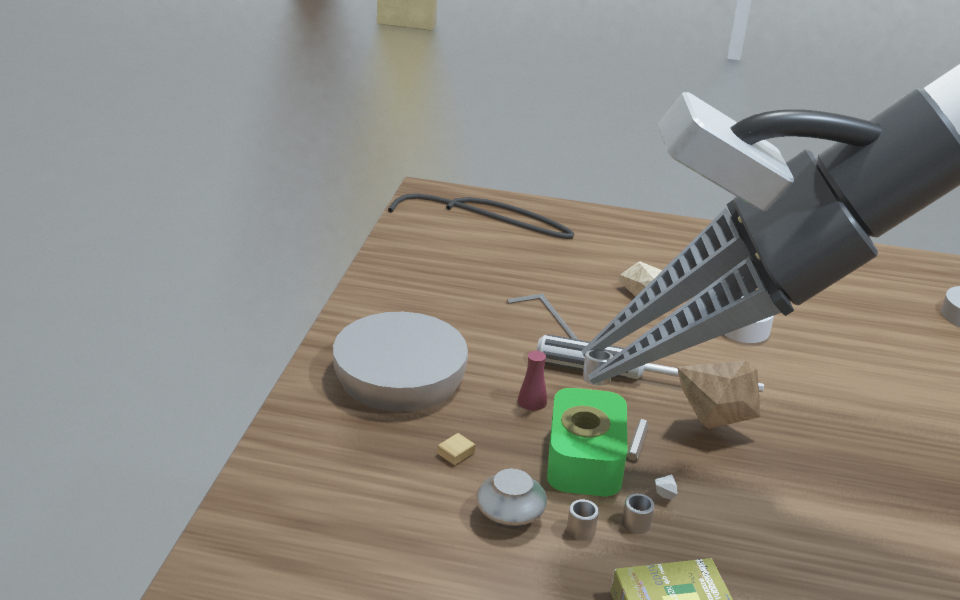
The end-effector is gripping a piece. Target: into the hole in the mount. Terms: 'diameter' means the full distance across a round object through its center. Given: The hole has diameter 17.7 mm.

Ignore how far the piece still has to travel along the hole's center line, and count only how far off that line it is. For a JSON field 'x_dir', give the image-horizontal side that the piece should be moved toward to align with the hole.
left
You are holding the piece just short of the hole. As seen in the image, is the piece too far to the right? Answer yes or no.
Yes
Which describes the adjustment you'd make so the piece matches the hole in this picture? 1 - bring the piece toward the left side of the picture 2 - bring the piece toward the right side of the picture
1
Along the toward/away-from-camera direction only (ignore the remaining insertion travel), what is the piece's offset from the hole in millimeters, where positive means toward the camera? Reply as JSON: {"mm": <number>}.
{"mm": -3.3}
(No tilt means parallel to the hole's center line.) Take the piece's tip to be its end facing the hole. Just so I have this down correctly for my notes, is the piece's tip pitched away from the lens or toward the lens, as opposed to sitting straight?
Toward
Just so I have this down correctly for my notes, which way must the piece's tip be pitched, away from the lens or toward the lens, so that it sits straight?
Away
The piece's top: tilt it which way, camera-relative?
Toward the camera.
